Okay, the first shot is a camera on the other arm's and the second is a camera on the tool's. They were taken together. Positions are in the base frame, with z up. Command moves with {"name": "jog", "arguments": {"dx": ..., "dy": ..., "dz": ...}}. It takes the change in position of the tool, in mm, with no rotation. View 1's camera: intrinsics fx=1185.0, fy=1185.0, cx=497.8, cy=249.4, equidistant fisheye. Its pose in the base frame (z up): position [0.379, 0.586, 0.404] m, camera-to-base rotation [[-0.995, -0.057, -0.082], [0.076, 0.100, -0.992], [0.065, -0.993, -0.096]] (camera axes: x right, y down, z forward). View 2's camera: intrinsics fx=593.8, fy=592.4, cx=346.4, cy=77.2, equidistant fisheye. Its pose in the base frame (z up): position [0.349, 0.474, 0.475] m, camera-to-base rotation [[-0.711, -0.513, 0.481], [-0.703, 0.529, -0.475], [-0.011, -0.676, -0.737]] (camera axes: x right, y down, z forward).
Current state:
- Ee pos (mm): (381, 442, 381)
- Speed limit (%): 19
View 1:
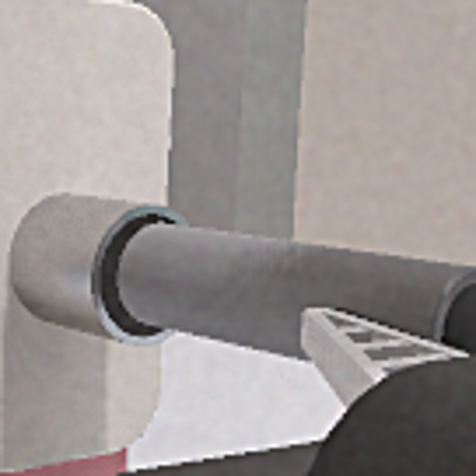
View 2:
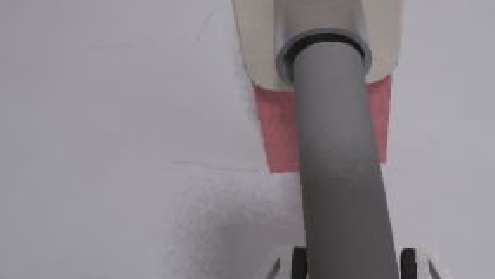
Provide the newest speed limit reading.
19%
